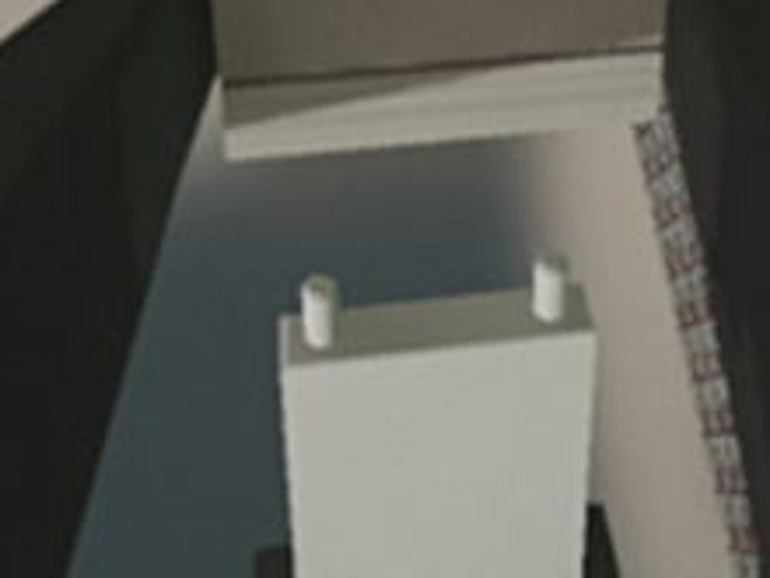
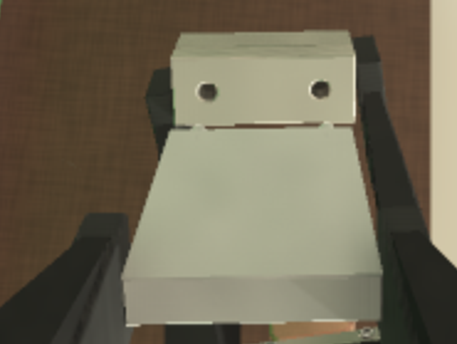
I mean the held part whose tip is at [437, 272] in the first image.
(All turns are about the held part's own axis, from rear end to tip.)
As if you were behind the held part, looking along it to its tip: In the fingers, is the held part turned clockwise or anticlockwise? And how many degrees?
0 deg
